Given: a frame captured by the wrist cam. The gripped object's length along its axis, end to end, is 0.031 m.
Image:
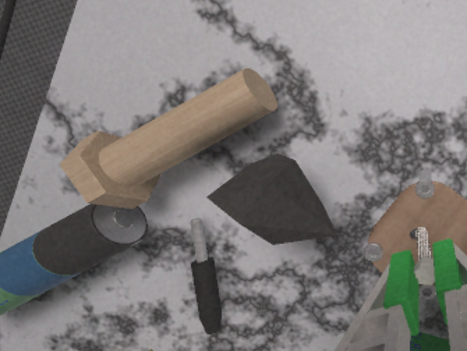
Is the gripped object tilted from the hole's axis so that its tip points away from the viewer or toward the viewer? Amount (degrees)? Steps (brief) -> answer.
Tip at (421, 231)
30 mm back along its center line: (426, 273)
If it were straight, that would be at (419, 274)
The difference has a component of 2.0 px toward the viewer
At about 3.36 px/mm, that's 2.0 / 3.36 = 0.6 mm
Its back end leans asin(0.6 / 30) = 1° that way, so its tip points away from the viewer
Answer: 1 deg away

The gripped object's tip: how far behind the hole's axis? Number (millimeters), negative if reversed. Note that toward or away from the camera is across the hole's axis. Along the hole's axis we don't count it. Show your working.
Tip at (421, 231), hole at (415, 235)
Gap along the axis ≈ 1.6 mm
Pushed straight in, it lands at (421, 229)
Its miss has a component of 5.3 px toward the viewer
Scale that way ≈ 2.6 px/mm
Offset = 5.3 / 2.6 = 2.0 mm
Answer: -2.0

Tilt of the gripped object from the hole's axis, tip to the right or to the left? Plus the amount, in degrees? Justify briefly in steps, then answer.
Tip at (421, 231)
30 mm back along its center line: (426, 273)
If it were straight, that would be at (419, 274)
The difference has a component of 7.3 px to the right
At about 3.61 px/mm, that's 7.3 / 3.61 = 2.0 mm
Its back end leans asin(2.0 / 30) = 4° that way, so its tip points to the left
Answer: 4 deg left

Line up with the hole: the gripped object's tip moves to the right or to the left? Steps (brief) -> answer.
Tip at (421, 231), hole at (415, 235)
Gap along the axis ≈ 1.6 mm
Pushed straight in, it lands at (421, 229)
Its miss has a component of 5.3 px to the right
Scale that way ≈ 2.75 px/mm
Offset = 5.3 / 2.75 = 1.9 mm
Answer: left
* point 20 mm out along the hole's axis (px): (413, 261)
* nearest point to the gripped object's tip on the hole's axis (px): (415, 236)
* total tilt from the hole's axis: 4 deg
